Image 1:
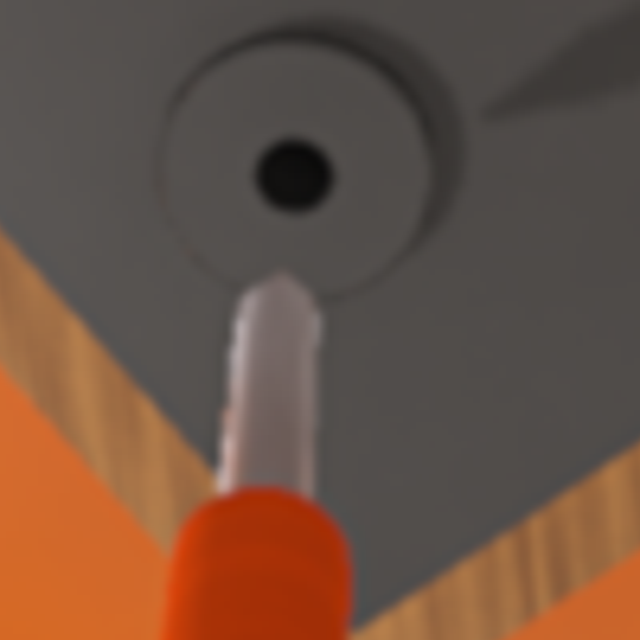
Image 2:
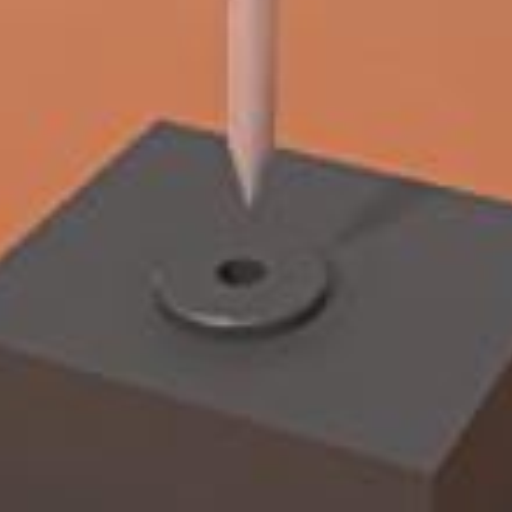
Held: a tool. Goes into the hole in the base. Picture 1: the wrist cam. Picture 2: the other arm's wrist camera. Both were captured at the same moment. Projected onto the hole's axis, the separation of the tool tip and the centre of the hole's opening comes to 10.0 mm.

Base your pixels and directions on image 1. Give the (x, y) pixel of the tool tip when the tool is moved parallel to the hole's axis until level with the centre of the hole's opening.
[294, 219]

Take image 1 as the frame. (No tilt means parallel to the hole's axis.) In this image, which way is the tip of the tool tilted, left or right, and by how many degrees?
Left, 3 degrees

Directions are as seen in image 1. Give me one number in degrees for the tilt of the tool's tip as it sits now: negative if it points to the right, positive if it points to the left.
+3°

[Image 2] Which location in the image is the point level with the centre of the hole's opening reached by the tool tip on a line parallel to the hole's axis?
[252, 286]

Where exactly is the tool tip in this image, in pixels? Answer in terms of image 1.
[281, 276]

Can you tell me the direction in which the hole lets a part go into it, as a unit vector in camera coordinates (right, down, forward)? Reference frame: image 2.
[0.01, 0.86, 0.51]

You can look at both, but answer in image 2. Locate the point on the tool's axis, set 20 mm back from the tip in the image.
[254, 19]

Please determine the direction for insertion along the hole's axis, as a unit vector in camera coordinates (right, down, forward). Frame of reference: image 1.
[0.11, -0.40, 0.91]

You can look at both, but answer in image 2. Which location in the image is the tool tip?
[250, 203]

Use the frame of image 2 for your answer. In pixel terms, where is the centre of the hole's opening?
[241, 272]

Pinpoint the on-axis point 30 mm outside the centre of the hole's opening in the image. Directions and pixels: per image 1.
[250, 361]

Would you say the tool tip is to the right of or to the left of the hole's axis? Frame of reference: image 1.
Right

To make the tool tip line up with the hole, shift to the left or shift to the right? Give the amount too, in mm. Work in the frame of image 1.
Left, 0.7 mm

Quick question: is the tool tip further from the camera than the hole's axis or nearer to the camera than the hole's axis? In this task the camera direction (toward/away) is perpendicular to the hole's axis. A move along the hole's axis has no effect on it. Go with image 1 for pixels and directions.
Further

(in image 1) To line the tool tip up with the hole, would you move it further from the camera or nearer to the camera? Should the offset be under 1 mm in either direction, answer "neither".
Nearer

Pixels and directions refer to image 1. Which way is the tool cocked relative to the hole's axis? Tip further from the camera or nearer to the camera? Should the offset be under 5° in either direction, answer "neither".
neither

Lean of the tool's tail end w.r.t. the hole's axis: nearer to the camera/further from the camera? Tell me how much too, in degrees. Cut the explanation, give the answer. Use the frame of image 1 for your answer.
Nearer, 2°

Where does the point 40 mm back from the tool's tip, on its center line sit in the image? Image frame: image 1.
[260, 567]

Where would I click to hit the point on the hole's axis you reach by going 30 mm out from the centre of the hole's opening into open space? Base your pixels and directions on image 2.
[231, 10]

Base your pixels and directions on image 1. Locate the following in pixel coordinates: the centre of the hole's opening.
[294, 176]
